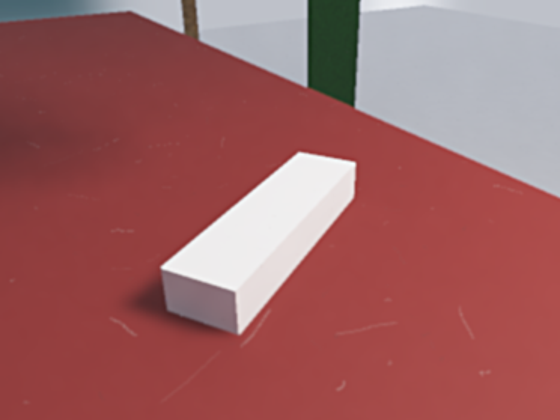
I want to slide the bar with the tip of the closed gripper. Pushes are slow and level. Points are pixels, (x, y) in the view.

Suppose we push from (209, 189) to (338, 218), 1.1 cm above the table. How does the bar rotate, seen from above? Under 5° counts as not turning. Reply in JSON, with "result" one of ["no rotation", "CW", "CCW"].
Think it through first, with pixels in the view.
In the view, it goes mostly right.
The center of mass is at (275, 225).
The push's line passes above the center of mass.
Pushing right, above the center of mass, turns it clockwise.
Answer: {"result": "CW"}
